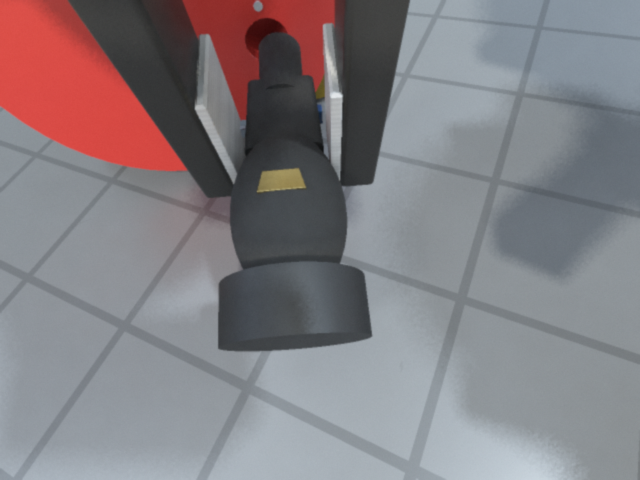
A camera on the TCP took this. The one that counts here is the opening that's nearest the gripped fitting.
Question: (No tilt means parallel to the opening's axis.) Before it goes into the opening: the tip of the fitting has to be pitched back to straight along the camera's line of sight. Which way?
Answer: Away from the lens
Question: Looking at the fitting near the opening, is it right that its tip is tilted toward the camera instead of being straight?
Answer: Yes
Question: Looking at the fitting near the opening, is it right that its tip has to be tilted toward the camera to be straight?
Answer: No
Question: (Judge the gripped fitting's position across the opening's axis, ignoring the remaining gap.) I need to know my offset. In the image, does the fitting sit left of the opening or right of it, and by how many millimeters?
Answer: Right of it, 2 mm
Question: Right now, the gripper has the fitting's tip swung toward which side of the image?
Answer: Right
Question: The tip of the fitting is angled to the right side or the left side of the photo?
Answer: It is angled to the right side.
